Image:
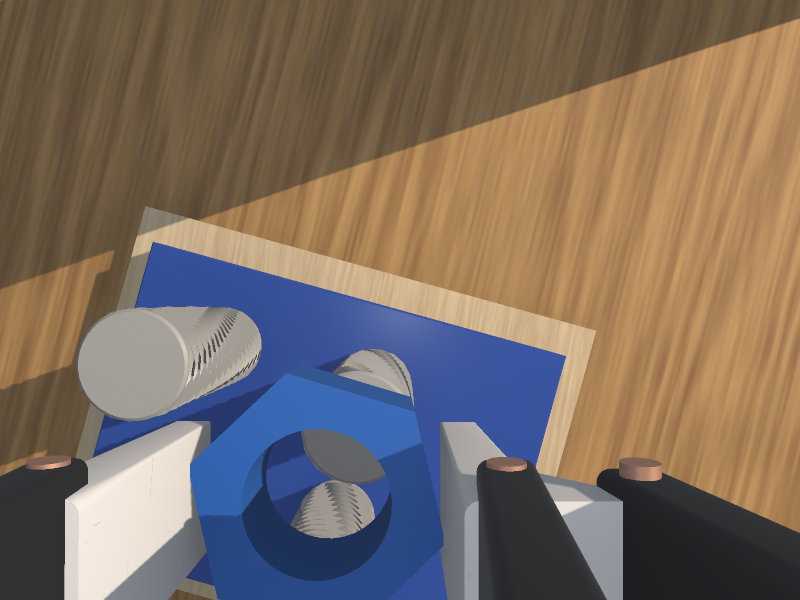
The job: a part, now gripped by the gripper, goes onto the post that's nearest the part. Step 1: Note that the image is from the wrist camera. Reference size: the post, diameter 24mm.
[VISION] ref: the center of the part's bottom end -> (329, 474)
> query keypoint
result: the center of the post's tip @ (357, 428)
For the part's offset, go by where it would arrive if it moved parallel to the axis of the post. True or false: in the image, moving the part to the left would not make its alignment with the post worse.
False

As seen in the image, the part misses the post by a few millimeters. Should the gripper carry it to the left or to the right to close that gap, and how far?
To the right, 5.2 mm
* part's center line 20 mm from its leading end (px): (316, 504)
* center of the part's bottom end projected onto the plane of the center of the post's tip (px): (331, 469)

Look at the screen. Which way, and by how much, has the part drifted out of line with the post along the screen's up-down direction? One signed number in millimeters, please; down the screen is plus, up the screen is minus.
+8.4 mm

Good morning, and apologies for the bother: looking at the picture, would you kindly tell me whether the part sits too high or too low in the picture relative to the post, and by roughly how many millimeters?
Too low, by 8.4 mm
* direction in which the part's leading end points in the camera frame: [-0.01, 0.03, 1.00]

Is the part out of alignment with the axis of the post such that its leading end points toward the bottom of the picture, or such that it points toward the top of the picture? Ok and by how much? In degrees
down, 1°
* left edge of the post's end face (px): (303, 428)
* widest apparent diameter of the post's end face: 107 px
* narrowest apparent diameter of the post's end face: 106 px

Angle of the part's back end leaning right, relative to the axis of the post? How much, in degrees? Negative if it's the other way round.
+1
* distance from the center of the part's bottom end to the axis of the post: 9.9 mm
